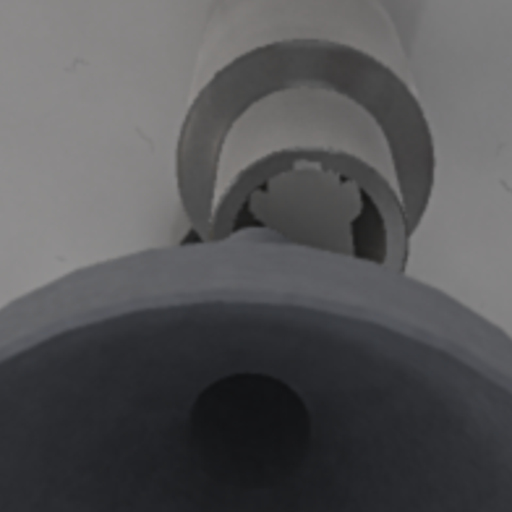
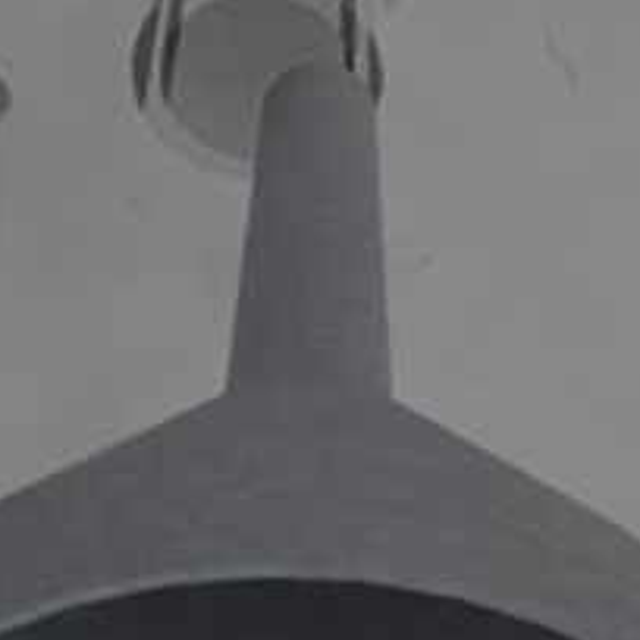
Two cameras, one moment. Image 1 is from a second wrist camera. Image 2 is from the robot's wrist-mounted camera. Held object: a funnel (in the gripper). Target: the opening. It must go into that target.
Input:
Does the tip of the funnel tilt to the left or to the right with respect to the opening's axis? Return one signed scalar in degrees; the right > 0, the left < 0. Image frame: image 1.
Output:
0.1
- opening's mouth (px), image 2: (257, 78)
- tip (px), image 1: (257, 269)
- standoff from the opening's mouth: 7 mm
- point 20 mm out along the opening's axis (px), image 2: (246, 193)
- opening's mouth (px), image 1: (309, 244)
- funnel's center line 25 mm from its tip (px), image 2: (313, 266)
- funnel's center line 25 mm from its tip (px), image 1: (253, 346)
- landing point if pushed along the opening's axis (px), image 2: (320, 71)
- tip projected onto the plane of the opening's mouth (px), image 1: (258, 250)

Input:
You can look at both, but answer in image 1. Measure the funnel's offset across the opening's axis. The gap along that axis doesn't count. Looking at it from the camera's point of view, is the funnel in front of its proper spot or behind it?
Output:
behind

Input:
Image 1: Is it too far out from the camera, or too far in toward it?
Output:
Too far out from the camera, 1 mm.
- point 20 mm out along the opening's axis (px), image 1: (311, 298)
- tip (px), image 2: (319, 111)
